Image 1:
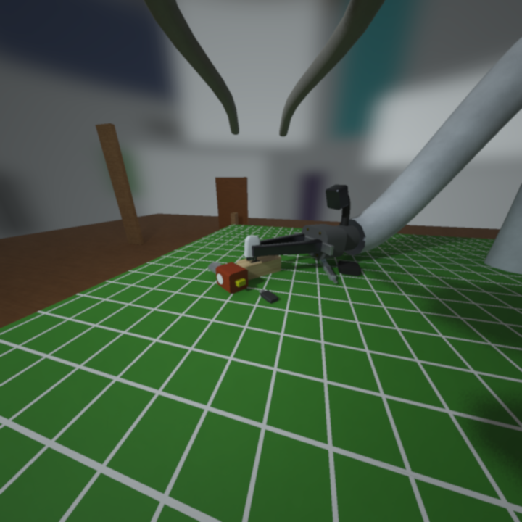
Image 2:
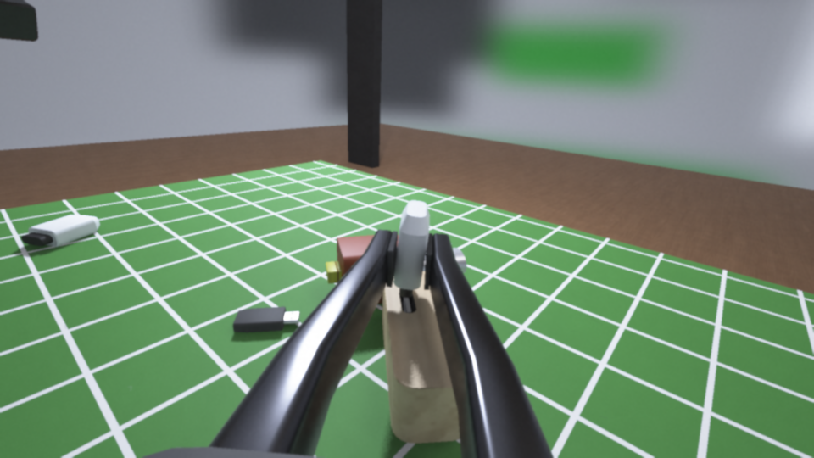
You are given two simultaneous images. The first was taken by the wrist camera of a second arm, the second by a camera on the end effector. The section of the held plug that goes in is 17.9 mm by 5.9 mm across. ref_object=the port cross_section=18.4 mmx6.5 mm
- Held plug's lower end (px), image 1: (251, 260)
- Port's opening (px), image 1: (255, 261)
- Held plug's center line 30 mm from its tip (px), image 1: (252, 241)
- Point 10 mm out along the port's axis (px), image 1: (255, 255)
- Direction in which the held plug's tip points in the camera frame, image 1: [-0.07, 0.96, 0.28]
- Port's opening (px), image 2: (407, 301)
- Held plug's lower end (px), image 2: (406, 285)
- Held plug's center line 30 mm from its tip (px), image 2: (414, 227)
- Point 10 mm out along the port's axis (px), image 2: (408, 281)
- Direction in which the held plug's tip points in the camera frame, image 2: [-0.11, 0.88, 0.46]
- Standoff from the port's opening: 4 mm
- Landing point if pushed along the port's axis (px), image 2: (406, 292)
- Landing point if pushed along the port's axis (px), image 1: (251, 262)
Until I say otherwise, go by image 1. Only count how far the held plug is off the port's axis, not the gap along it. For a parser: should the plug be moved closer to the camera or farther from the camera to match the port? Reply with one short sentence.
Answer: It should be moved farther from the camera.
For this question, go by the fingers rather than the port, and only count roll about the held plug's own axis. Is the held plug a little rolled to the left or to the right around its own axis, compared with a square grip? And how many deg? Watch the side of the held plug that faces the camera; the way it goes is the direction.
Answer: 0°
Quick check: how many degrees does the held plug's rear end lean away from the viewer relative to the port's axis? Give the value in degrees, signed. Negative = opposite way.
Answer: +6
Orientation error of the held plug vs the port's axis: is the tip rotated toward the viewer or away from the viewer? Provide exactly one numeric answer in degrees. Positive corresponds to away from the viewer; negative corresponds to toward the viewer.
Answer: -6
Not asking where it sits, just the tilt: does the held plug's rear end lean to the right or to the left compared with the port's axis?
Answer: Right
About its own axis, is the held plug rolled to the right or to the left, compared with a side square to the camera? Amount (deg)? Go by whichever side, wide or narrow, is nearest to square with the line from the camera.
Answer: Unclear from this view: probably between 0° and 42° right. I'd look again from closer, or from another side.
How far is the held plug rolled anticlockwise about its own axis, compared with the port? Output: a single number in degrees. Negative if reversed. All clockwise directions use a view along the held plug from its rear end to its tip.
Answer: -10
